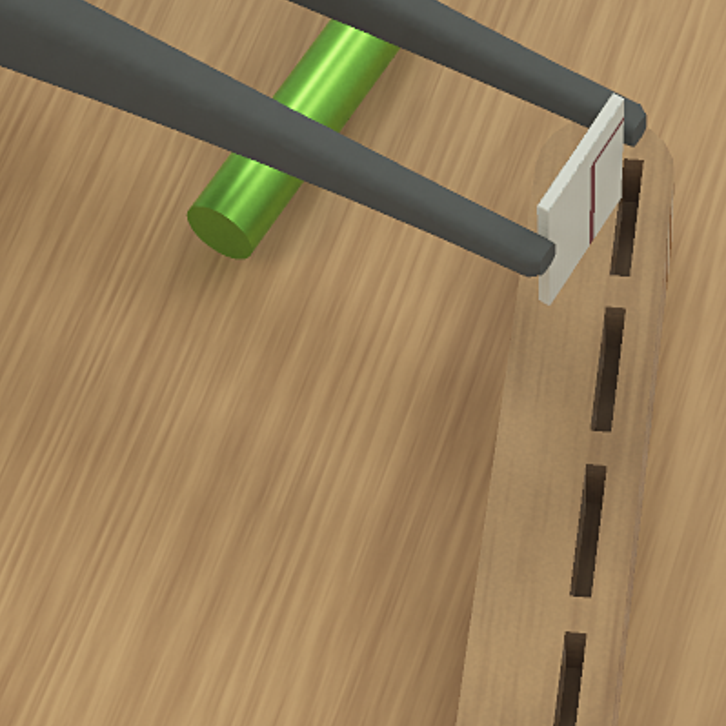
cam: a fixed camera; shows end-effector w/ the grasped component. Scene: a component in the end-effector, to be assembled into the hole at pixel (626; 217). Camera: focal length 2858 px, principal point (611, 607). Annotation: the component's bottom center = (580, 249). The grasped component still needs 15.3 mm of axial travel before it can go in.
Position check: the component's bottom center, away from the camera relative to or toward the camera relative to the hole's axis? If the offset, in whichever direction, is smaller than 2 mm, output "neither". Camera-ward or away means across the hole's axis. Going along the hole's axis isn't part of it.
toward
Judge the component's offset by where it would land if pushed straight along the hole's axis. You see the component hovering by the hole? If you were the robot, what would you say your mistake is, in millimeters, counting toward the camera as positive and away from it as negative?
+17.9 mm
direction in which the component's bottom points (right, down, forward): [-0.01, 0.37, 0.93]
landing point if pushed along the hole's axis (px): (580, 300)
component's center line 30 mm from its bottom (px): (581, 158)
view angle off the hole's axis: 36°
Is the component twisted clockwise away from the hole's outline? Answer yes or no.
Yes
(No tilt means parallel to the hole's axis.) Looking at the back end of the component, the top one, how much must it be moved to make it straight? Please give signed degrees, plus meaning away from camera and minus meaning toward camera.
+7°
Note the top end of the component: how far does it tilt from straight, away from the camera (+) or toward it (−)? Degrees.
-7°
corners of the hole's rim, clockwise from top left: (623, 158), (643, 160), (629, 277), (609, 275)
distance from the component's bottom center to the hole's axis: 0.0196 m
